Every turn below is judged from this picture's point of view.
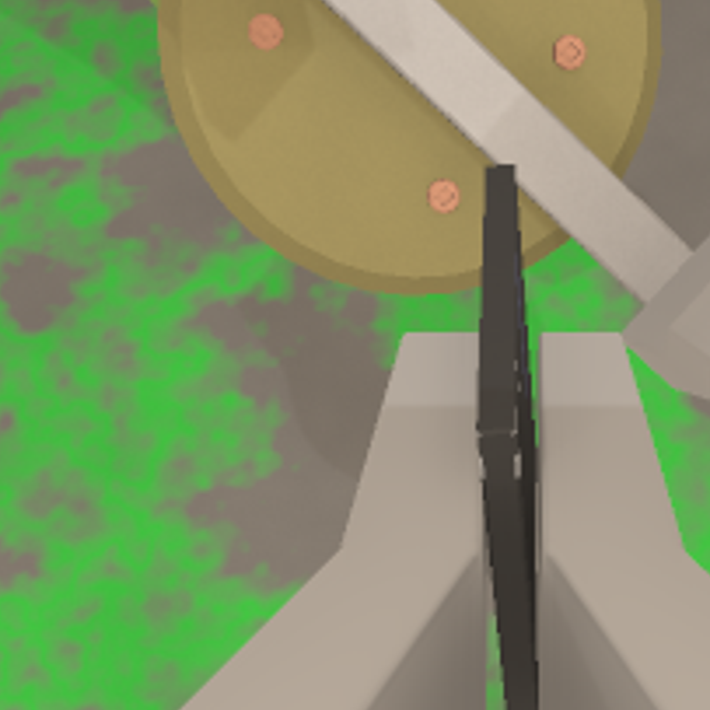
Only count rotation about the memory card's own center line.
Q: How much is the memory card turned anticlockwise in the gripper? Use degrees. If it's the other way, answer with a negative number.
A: 4
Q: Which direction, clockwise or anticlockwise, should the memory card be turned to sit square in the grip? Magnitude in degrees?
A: 4° clockwise
